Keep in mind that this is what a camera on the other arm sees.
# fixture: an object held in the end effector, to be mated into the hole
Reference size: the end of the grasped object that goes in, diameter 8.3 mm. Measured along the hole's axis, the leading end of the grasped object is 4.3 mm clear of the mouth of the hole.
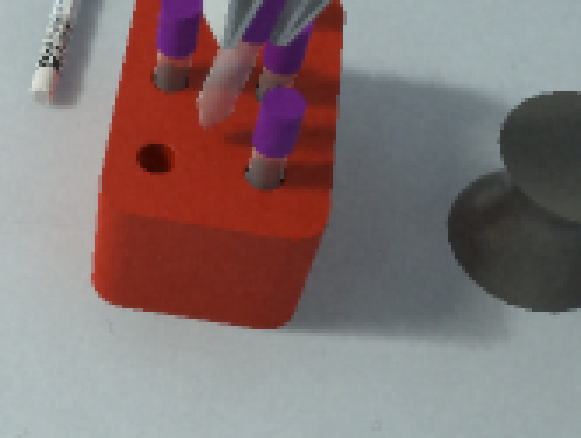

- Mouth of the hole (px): [157, 157]
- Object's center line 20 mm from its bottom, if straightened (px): [216, 70]
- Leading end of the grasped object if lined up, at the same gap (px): [159, 145]
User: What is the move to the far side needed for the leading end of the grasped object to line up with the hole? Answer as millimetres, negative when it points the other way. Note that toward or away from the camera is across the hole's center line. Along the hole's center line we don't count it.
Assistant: -8
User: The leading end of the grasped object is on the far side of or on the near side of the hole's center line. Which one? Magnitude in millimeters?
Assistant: 8 mm to the far side
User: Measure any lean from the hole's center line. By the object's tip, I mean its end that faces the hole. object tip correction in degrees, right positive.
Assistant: 10
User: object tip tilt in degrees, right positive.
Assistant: -10
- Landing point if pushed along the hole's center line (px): [203, 138]
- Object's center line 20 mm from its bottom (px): [231, 68]
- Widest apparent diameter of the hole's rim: 39 px
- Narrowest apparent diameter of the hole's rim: 30 px
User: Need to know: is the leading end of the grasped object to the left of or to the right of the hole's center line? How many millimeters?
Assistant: 10 mm right
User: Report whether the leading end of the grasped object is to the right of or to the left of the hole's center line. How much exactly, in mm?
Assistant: 10 mm right
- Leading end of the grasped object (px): [205, 126]
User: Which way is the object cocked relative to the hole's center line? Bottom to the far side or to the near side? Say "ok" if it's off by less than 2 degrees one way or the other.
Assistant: Near side
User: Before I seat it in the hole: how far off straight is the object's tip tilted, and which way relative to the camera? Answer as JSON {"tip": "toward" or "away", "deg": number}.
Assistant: {"tip": "toward", "deg": 5}
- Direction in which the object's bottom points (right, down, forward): [-0.22, 0.55, 0.80]
